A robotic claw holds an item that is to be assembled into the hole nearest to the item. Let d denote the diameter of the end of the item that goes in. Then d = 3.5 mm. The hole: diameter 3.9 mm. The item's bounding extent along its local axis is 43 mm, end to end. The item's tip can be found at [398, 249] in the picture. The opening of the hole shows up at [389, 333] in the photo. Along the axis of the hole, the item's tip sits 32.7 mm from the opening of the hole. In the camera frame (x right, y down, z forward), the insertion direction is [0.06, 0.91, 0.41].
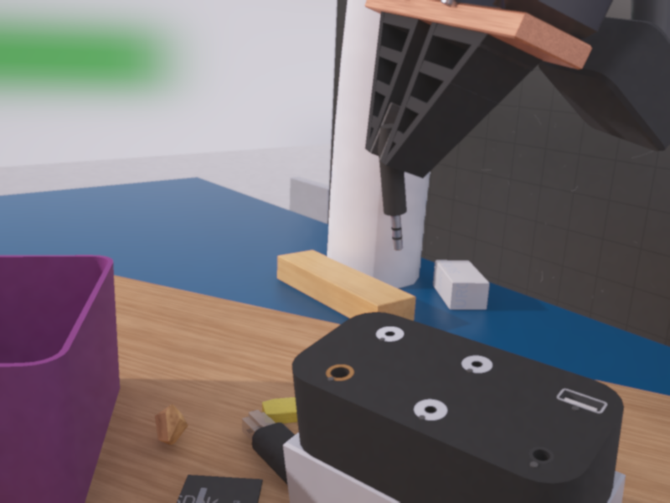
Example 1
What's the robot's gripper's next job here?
Tilt the item's rear end 2.7° right, pivoting on its tip. Shift the item 3.8 mm left and 1.7 mm to the near side. Then guide it straight in.
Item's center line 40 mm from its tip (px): [389, 136]
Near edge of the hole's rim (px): [390, 336]
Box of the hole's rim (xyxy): [384, 331, 395, 336]
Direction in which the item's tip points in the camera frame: [0.11, 0.90, 0.42]
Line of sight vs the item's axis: 64.5°
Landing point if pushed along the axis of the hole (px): [400, 331]
